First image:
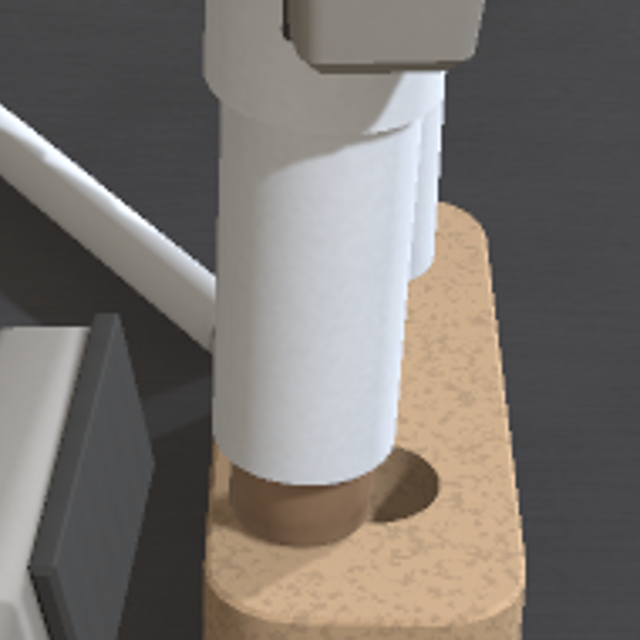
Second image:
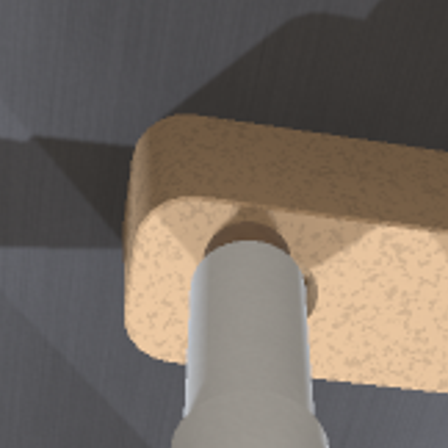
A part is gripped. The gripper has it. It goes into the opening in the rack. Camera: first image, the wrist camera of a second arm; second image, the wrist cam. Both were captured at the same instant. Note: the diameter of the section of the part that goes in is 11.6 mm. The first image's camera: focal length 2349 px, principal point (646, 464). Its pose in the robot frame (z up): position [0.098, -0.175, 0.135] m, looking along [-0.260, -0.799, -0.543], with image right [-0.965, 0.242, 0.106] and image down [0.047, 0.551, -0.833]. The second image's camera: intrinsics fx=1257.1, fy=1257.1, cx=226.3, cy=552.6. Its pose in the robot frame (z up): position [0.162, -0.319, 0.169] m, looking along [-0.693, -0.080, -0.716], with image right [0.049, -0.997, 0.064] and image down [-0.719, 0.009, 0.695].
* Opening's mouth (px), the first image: (365, 481)
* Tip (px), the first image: (300, 505)
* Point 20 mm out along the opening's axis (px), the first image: (376, 274)
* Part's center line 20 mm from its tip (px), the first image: (311, 303)
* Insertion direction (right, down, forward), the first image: [-0.11, 0.83, 0.54]
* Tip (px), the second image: (247, 258)
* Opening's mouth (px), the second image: (272, 296)
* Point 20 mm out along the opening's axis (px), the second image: (286, 384)
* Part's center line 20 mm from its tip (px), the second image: (248, 347)
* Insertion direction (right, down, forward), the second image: [-0.06, -0.70, 0.72]
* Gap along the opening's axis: 0.5 mm
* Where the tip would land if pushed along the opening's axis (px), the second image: (246, 256)
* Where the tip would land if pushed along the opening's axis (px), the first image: (299, 510)
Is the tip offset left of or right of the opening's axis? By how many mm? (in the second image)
Left, 2.5 mm
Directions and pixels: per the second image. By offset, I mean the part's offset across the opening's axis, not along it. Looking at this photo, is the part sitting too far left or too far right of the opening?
It's sitting too far left.
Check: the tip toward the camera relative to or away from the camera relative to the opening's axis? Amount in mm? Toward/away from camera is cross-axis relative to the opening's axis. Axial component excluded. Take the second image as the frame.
Toward, 6.7 mm
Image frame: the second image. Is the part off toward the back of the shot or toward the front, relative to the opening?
Toward the front
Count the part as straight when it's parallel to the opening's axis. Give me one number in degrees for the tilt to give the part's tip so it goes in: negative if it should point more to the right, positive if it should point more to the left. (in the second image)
+4°
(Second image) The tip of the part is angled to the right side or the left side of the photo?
It is angled to the right side.
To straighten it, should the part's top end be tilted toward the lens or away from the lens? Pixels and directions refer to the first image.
Away from the lens, 4 degrees.
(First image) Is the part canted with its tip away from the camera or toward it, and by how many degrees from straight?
Tip away from the camera, 4°
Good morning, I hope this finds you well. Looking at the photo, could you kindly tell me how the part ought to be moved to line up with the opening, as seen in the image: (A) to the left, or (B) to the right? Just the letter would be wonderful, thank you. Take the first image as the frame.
B
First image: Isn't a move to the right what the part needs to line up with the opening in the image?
Yes
